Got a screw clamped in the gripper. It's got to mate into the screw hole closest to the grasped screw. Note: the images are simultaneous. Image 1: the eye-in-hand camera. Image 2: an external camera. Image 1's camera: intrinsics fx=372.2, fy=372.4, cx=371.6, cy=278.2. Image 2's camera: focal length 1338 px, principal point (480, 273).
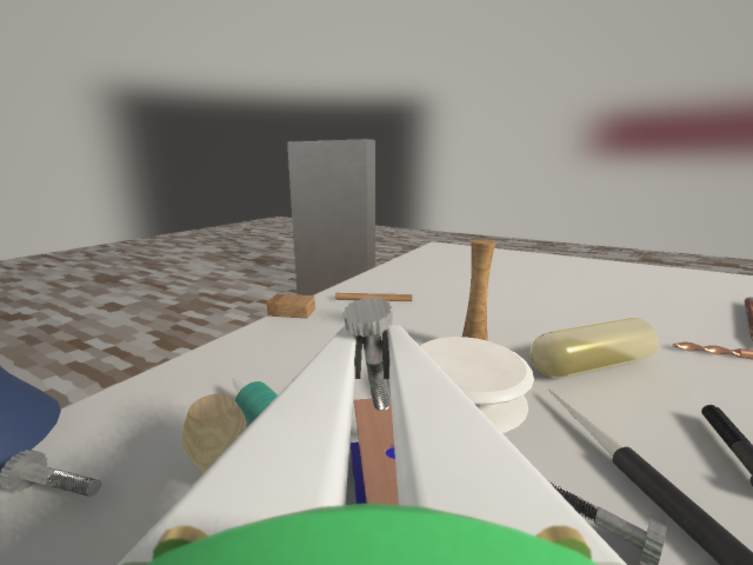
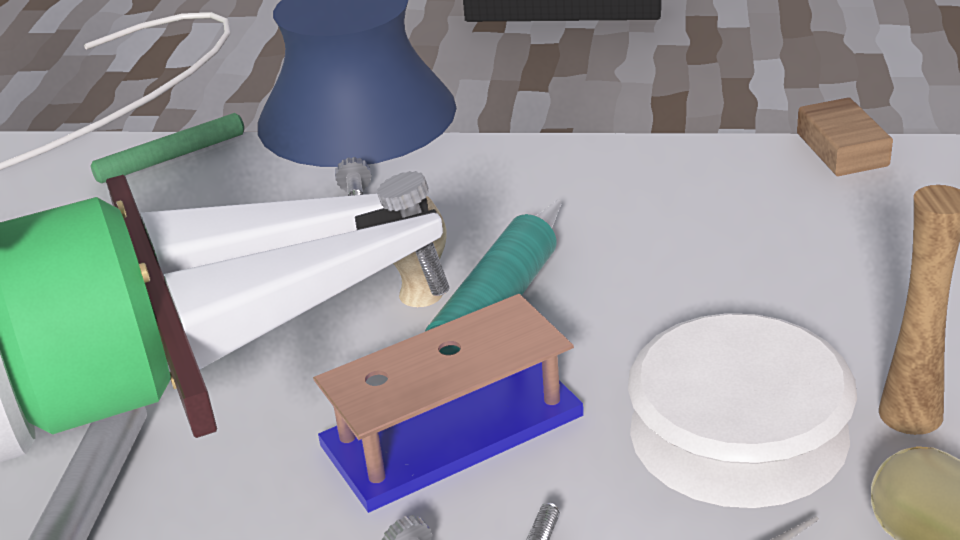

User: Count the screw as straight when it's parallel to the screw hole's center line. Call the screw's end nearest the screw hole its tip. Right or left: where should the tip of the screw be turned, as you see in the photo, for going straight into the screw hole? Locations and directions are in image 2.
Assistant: left

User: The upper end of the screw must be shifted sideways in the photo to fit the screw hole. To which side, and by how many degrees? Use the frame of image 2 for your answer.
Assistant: Right, 12.0°

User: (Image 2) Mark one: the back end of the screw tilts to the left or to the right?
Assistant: left

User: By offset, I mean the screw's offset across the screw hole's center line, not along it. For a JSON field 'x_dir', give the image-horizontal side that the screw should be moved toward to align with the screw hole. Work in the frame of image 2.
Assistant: right

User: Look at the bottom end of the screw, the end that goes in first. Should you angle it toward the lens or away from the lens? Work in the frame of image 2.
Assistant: away

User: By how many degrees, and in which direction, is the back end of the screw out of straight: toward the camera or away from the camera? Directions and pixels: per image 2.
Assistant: 3.9°, away from the camera

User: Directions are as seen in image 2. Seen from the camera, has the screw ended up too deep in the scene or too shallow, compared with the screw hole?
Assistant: Too deep

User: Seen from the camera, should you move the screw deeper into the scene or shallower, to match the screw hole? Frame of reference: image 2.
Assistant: Shallower

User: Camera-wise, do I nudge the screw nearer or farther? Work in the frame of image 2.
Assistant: nearer
